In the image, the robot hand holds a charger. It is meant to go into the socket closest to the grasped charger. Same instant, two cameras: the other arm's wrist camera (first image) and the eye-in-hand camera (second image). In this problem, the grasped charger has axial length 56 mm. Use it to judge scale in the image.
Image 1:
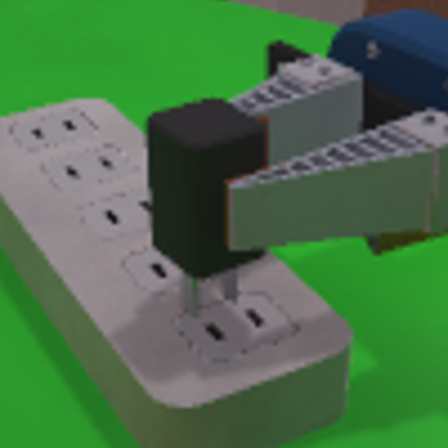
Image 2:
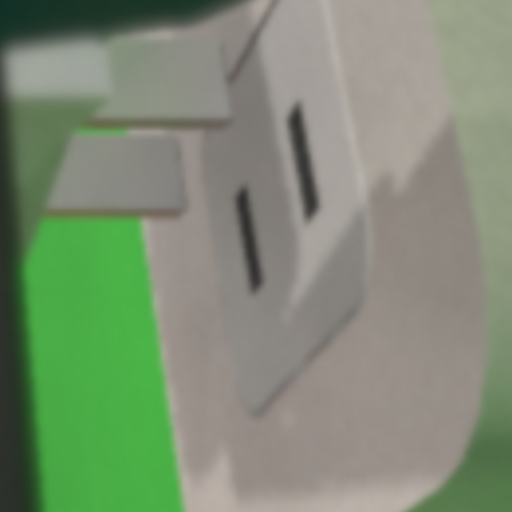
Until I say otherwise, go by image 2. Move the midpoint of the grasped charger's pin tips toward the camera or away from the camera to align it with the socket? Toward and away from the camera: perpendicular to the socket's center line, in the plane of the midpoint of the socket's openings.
Toward
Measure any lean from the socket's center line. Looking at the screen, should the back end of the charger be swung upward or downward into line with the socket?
downward
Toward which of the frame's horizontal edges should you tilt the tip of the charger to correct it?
Toward the top edge
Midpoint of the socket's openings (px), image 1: [234, 324]
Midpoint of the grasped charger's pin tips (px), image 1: [210, 306]
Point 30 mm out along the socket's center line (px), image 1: [235, 232]
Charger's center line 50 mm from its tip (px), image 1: [205, 141]
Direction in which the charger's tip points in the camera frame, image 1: [-0.01, 0.85, 0.52]
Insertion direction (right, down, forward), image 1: [-0.02, 0.82, 0.56]
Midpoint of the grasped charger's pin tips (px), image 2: [203, 132]
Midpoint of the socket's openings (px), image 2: [274, 202]
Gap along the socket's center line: 3 mm
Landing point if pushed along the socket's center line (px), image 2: [243, 130]
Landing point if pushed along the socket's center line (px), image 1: [210, 314]
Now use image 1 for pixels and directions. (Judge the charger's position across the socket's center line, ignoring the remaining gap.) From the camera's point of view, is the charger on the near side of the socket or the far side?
The far side.
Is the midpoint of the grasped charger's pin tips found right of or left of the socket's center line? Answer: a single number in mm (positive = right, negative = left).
-7
